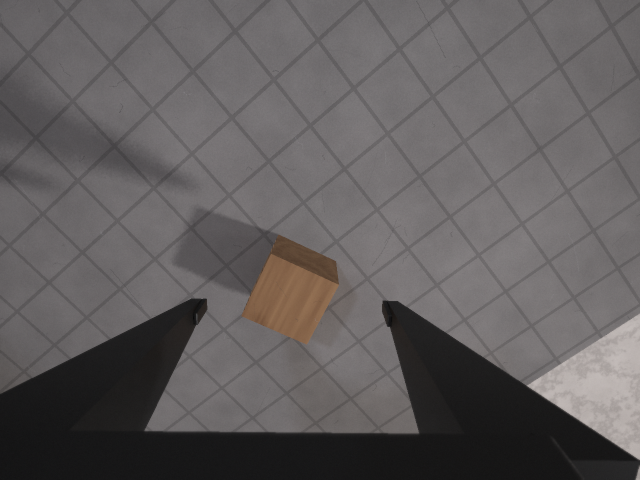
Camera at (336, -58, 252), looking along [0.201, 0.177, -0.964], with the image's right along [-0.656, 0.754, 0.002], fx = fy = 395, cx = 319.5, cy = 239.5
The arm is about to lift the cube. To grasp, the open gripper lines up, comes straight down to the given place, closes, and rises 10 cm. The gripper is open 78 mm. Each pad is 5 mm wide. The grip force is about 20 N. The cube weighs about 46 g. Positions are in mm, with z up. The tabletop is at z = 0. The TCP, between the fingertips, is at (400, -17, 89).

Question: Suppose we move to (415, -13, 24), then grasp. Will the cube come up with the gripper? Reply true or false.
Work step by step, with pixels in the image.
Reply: Open fingertips: (227, 280) and (354, 281)
Their height above the table: 24 mm
Way in: clear.
The fingers overlap it by 18 mm from their tips.
Width at the pads: 48 mm
Once gripped, the pads press on it about 25° from head-on.
Weight: about 46 g
Center of mass: (292, 286), 6 mm horizontally from the middle of where it's gripped
The pads can hold that.
Answer: true
